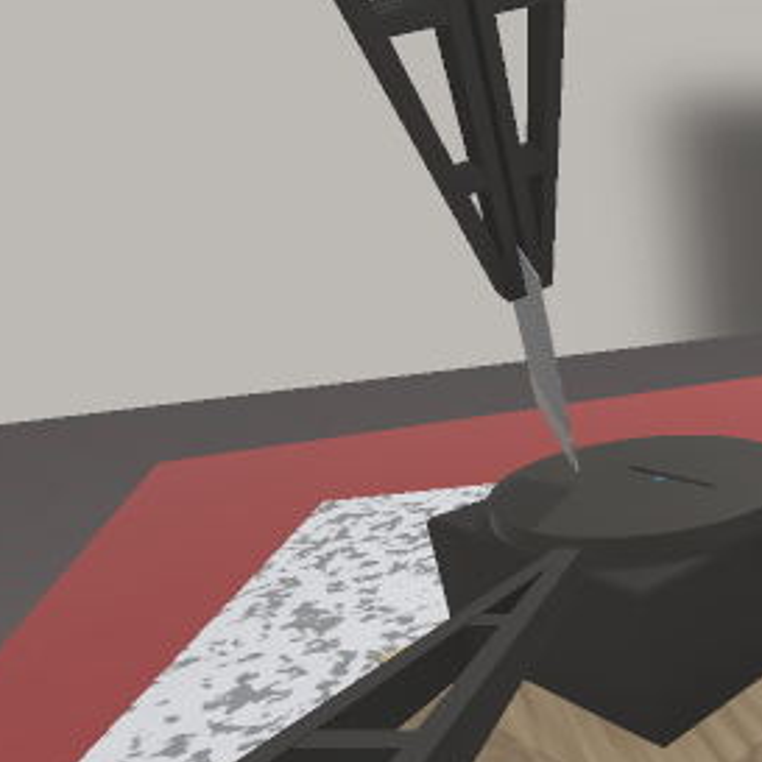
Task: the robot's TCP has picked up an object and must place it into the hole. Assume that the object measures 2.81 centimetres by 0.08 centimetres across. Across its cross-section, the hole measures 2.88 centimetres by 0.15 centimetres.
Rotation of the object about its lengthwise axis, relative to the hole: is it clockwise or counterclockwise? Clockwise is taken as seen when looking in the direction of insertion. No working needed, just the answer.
Clockwise
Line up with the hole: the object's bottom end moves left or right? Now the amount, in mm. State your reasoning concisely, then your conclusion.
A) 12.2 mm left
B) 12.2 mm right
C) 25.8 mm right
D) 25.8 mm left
Tip at [556, 434], hole at [670, 476]
Gap along the axis ≈ 9.6 mm
Pushed straight in, it lands at [563, 471]
Its miss has a component of 105.2 px left
Scale that way ≈ 4.07 px/mm
Offset = 105.2 / 4.07 = 25.8 mm
Final answer: C
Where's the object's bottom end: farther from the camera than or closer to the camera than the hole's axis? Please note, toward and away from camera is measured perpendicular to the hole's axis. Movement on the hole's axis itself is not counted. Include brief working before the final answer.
Tip at [556, 434], hole at [670, 476]
Gap along the axis ≈ 9.6 mm
Pushed straight in, it lands at [563, 471]
Its miss has a component of 17.7 px farther from the camera
Scale that way ≈ 1.21 px/mm
Offset = 17.7 / 1.21 = 14.6 mm
Final answer: Farther
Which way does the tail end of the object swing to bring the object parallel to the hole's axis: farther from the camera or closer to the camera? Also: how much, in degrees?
29° farther
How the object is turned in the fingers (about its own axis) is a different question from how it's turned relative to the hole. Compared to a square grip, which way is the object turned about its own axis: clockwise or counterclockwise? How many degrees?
12° clockwise
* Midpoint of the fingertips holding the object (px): [524, 288]
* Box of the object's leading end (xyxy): [536, 401, 578, 470]
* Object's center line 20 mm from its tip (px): [542, 372]
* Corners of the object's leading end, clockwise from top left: [536, 402], [539, 401], [578, 469], [575, 470]
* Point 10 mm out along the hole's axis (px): [665, 437]
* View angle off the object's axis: 47°
